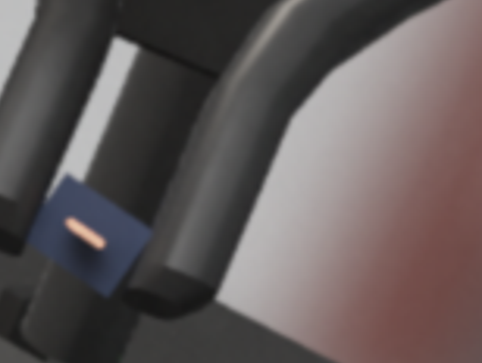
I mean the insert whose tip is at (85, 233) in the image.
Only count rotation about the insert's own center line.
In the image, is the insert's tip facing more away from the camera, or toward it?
Toward
